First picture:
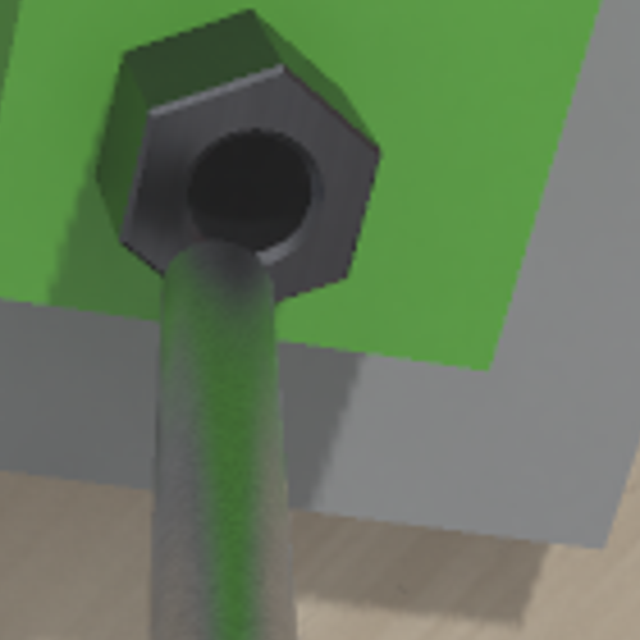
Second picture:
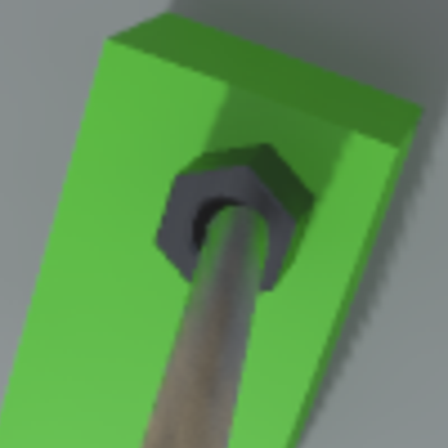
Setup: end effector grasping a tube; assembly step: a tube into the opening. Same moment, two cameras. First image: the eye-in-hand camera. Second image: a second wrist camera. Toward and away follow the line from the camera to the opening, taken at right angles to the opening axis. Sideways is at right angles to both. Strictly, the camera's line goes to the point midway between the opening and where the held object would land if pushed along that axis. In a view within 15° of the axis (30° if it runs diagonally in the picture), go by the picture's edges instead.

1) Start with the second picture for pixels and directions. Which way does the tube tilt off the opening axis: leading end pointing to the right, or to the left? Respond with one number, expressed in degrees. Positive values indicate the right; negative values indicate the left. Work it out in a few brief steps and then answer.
Leading end at (238, 234)
30 mm back along its center line: (210, 344)
If it were straight, that would be at (162, 320)
The difference has a component of 47.8 px to the right
At about 9.93 px/mm, that's 47.8 / 9.93 = 4.8 mm
Its tail end leans asin(4.8 / 30) = 9° that way, so its leading end points to the left
=> -9
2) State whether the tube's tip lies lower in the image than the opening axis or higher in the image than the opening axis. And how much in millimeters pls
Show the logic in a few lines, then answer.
Leading end at (238, 234), opening at (223, 234)
Gap along the axis ≈ 8.4 mm
Pushed straight in, it lands at (255, 215)
Its miss has a component of 21.7 px toward the top of the picture
Scale that way ≈ 7.83 px/mm
Offset = 21.7 / 7.83 = 2.8 mm
=> higher, 2.8 mm
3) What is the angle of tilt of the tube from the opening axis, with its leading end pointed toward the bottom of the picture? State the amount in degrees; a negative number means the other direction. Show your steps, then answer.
Leading end at (238, 234)
30 mm back along its center line: (210, 344)
If it were straight, that would be at (162, 320)
The difference has a component of 20.0 px toward the bottom of the picture
At about 9.61 px/mm, that's 20.0 / 9.61 = 2.1 mm
Its tail end leans asin(2.1 / 30) = 4° that way, so its leading end points toward the top of the picture
=> -4
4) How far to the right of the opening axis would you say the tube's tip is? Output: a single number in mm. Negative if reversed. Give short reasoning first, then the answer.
Leading end at (238, 234), opening at (223, 234)
Gap along the axis ≈ 8.4 mm
Pushed straight in, it lands at (255, 215)
Its miss has a component of 31.8 px to the right
Scale that way ≈ 7.95 px/mm
Offset = 31.8 / 7.95 = 4.0 mm
=> 4.0
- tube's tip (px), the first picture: (216, 293)
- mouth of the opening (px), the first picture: (251, 198)
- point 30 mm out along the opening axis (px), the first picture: (348, 390)
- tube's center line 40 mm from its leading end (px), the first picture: (221, 567)
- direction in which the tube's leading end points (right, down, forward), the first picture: [-0.03, -0.41, 0.91]
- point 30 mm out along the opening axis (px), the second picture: (149, 314)
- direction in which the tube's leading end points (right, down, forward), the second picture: [0.16, -0.40, 0.90]
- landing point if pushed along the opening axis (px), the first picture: (195, 243)
